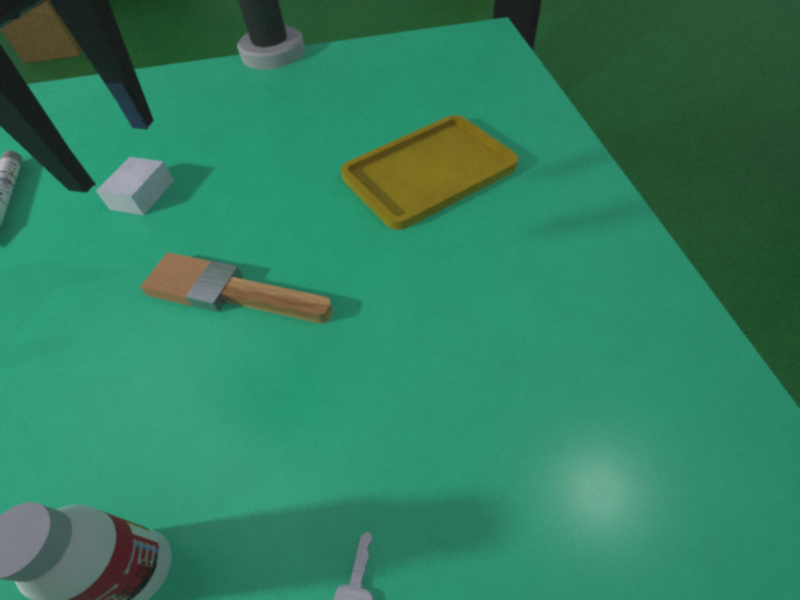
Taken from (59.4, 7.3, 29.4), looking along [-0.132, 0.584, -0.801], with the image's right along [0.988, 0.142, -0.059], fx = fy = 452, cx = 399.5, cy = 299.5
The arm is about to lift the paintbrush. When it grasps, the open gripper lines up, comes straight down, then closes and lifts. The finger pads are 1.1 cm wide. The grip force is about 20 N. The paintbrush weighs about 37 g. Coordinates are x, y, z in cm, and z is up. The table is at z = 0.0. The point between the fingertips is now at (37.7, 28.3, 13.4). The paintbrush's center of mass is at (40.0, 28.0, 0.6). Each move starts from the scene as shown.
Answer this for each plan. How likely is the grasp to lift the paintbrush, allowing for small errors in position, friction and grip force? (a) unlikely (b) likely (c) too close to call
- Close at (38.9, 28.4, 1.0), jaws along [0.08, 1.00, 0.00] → b
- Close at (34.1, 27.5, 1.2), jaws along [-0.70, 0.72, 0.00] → a
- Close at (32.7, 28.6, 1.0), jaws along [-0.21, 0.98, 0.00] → a
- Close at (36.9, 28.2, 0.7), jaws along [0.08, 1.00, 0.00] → b
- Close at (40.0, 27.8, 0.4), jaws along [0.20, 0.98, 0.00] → b
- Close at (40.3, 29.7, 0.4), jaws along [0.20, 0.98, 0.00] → a
